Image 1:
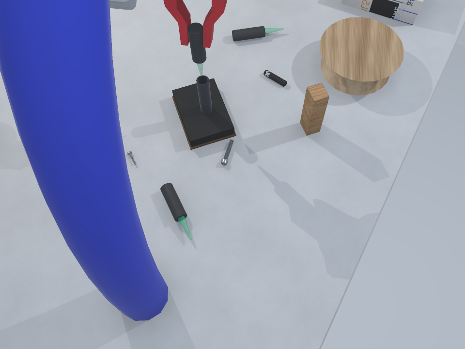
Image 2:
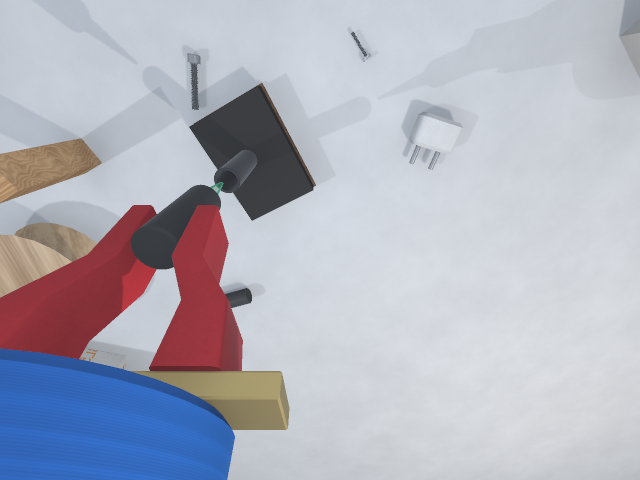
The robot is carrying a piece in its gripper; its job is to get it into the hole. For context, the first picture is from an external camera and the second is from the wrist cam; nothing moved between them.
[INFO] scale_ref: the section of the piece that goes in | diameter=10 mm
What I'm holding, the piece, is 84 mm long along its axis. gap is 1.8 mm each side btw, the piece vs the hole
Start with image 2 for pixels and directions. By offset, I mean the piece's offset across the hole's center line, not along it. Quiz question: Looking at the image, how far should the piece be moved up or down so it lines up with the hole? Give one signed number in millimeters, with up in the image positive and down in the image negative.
-2 mm
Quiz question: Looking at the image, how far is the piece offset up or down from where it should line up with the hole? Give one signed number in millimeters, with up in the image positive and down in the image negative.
+2 mm
